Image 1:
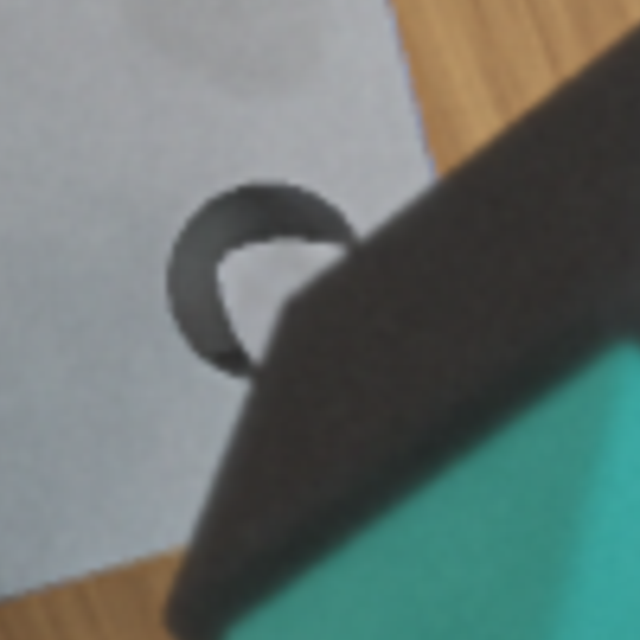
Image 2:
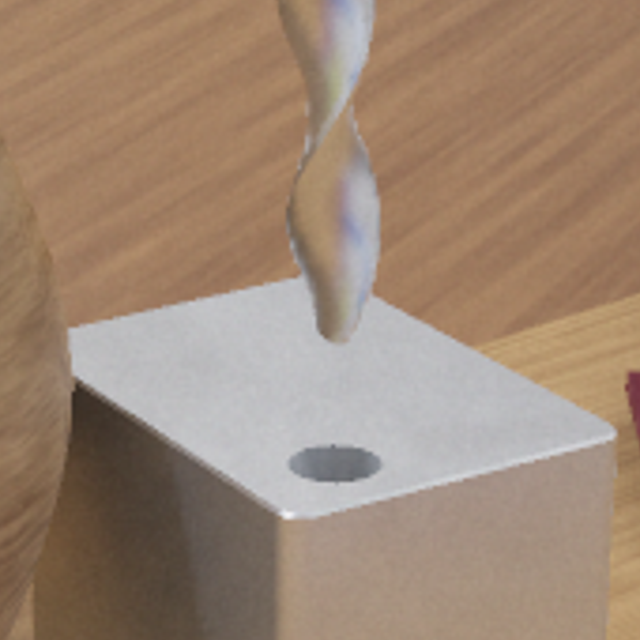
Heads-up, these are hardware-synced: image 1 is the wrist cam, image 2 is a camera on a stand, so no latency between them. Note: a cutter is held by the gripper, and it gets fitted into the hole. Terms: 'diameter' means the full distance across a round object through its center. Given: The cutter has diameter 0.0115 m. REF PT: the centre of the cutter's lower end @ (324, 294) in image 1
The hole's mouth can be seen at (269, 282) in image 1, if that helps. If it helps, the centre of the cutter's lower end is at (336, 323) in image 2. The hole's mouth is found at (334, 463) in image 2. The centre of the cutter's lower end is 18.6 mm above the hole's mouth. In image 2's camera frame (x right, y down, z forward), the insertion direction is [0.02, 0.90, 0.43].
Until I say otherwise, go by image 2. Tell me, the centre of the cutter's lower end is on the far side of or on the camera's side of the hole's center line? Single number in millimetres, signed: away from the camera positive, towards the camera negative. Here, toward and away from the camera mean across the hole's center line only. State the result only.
0.0
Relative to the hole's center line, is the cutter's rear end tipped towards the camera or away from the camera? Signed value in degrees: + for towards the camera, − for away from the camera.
+5
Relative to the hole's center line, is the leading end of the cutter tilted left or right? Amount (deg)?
Right, 3°
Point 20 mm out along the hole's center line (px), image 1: (329, 295)
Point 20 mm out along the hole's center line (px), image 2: (336, 312)
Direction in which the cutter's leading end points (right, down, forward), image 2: [0.08, 0.86, 0.50]
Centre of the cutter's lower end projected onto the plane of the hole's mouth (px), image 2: (335, 463)
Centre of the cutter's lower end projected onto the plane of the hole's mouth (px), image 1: (269, 282)
